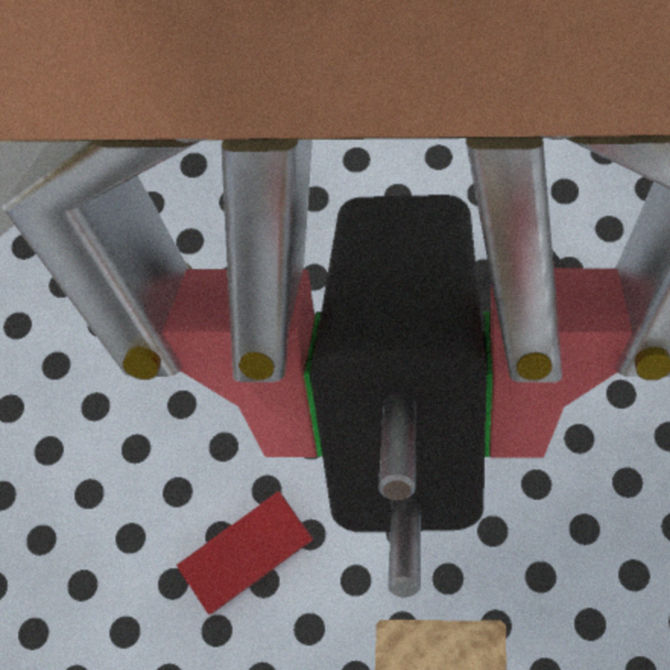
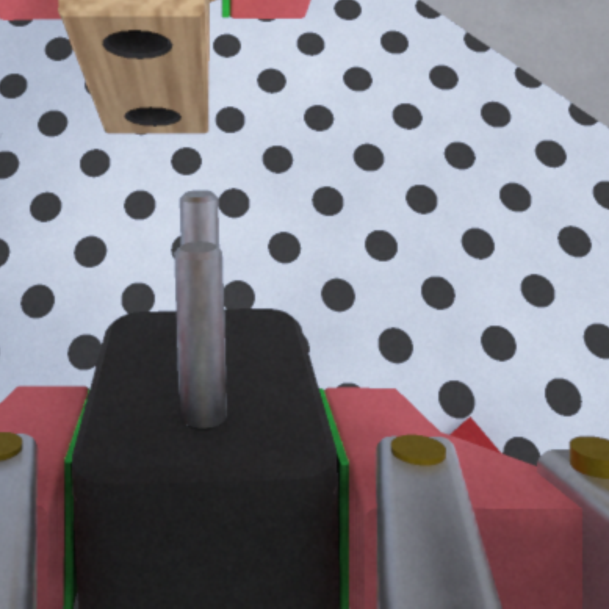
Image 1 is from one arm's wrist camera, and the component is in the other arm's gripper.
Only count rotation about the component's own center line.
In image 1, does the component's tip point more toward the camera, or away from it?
toward
